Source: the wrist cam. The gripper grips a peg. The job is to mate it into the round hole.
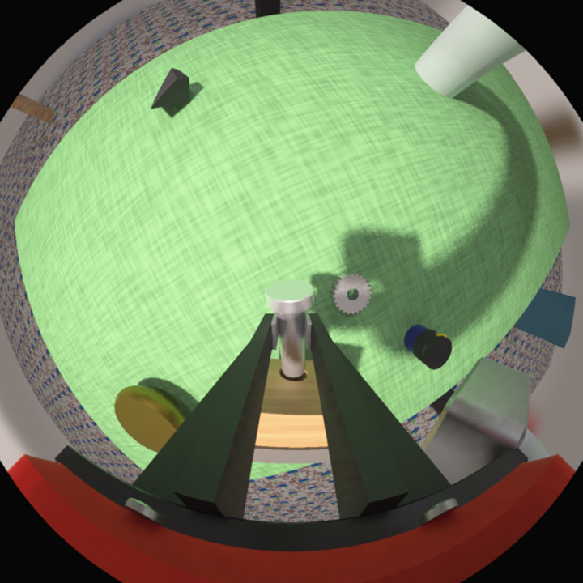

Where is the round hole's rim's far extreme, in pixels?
(294, 366)
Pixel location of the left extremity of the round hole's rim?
(280, 371)
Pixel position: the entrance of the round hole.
(293, 373)
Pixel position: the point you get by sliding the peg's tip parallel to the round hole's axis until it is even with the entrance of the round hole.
(293, 373)
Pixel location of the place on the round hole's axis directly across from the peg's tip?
(293, 370)
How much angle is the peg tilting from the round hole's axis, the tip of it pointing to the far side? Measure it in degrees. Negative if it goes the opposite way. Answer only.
18
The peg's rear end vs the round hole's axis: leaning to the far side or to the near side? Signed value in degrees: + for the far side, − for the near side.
-18
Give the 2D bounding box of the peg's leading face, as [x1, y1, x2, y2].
[284, 363, 302, 377]
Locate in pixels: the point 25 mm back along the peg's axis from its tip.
(292, 341)
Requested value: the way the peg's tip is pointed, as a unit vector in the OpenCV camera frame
[0.04, 0.89, 0.46]
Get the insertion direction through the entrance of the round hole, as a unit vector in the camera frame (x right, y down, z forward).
[-0.11, 0.98, 0.18]
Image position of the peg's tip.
(293, 370)
